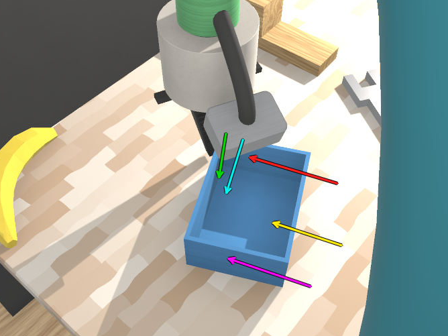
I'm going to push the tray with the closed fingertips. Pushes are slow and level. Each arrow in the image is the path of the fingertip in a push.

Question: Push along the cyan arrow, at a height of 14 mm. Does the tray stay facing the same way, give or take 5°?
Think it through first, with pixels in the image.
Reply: The push goes from [242, 139] to [226, 192].
In the image, it goes mostly down.
The center of mass is at [249, 210].
The push's line passes left of the center of mass.
Pushing down, left of the center of mass, turns it counterclockwise.
Answer: No
